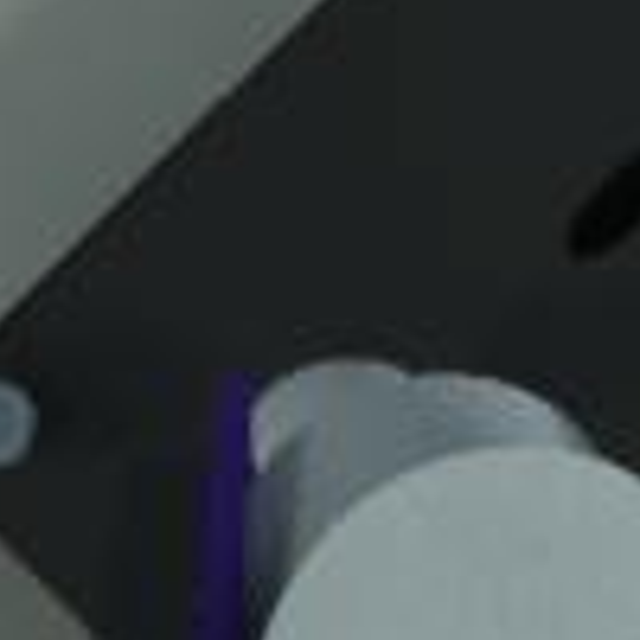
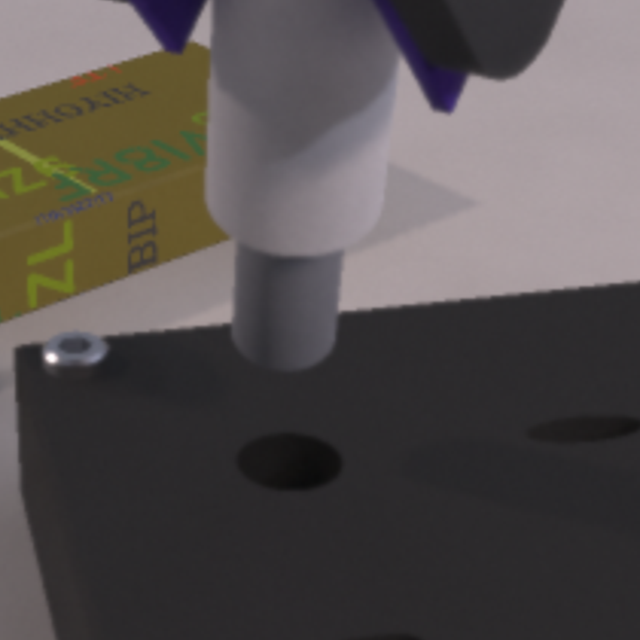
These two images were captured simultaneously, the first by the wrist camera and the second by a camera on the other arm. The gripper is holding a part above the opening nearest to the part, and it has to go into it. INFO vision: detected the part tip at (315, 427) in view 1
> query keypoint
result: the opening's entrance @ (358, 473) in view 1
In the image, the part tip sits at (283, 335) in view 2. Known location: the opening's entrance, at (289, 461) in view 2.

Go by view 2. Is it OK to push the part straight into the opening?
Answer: No. Tilt the part's rear end 2° left and 16° away from the camera, pivoting on its tip. Shift the part 1 mm right and 4 mm towards the camera. Then push it straight in.
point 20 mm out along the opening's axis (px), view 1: (347, 464)
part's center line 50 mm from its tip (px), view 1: (441, 609)
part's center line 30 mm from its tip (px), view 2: (303, 69)
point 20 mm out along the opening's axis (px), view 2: (294, 263)
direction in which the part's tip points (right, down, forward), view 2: [0.04, 0.73, 0.69]
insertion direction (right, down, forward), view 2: [0.04, 0.89, 0.45]
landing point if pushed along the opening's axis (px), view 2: (280, 438)
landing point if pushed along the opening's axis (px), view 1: (323, 435)
